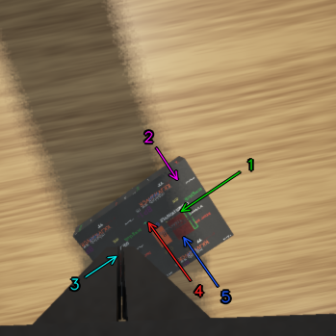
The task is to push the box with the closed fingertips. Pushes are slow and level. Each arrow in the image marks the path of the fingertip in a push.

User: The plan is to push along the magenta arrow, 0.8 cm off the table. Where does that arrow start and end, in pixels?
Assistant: From (156, 148) to (177, 179)

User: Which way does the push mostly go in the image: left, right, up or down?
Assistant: down

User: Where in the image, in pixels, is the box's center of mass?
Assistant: (152, 231)

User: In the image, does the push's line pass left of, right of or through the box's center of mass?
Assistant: Right of it

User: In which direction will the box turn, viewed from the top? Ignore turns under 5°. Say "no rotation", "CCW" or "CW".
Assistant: CW
